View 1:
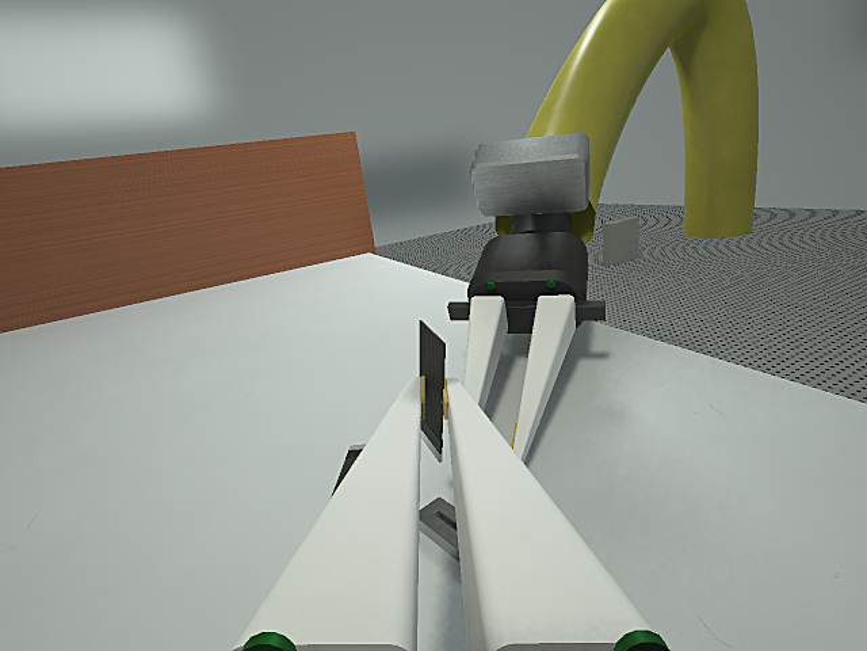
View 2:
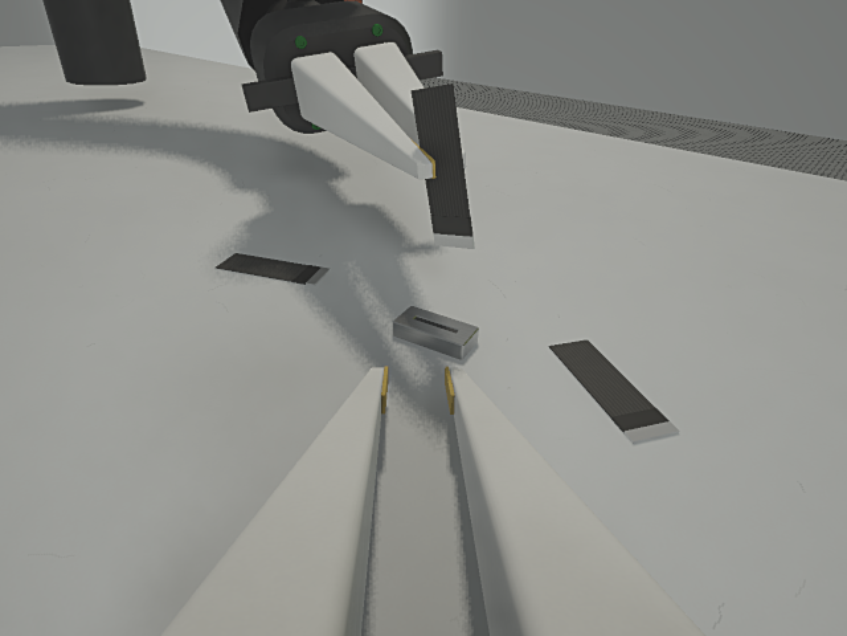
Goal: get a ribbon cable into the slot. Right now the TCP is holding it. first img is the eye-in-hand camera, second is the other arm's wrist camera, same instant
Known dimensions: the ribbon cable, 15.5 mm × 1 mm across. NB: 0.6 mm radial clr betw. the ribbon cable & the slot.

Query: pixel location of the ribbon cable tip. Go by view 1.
(429, 447)
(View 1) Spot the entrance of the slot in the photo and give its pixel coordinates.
(450, 522)
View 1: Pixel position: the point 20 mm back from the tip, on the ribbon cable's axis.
(430, 402)
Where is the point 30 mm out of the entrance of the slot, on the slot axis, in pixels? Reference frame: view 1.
(440, 452)
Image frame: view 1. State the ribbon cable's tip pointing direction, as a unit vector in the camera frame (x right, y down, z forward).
[-0.02, 0.86, 0.50]
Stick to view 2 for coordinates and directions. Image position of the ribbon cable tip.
(454, 246)
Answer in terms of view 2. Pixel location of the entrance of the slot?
(435, 324)
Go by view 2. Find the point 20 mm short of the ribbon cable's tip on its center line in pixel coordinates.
(445, 184)
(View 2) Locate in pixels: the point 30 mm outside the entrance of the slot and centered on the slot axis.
(440, 245)
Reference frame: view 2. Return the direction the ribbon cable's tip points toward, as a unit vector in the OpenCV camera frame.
[0.17, 0.90, 0.40]
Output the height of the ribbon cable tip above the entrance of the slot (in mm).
30.5
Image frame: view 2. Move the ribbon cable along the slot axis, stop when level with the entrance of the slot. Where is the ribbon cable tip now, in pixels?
(448, 326)
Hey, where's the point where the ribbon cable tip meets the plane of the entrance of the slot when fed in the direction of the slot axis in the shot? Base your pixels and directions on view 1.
(440, 517)
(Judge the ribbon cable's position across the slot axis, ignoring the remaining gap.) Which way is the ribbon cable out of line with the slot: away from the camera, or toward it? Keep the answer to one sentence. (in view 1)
It is out of line away from the camera.
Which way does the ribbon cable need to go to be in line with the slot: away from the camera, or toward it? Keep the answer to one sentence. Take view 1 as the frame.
It needs to go toward the camera.
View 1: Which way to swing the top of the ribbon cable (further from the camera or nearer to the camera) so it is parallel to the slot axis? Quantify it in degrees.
11° further
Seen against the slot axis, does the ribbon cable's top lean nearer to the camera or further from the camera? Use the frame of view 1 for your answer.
Nearer
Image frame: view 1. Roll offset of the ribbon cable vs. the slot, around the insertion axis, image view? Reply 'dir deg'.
cw 12
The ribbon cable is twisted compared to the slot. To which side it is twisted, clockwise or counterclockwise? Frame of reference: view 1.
Clockwise
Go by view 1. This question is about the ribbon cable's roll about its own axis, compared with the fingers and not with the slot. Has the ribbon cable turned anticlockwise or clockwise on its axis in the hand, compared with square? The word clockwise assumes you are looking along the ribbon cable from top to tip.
Anticlockwise
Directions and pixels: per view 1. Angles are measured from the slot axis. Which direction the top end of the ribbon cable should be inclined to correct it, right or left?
It should be inclined to the left.
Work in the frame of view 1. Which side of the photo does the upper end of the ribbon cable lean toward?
The right.
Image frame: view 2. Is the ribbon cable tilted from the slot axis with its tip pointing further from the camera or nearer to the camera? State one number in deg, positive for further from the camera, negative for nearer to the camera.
-6
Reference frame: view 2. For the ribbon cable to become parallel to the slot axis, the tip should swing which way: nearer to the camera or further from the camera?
Further
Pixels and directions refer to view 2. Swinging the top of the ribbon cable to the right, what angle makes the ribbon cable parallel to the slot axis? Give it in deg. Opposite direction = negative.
12
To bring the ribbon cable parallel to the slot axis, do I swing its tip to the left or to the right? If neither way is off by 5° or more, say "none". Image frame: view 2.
Left
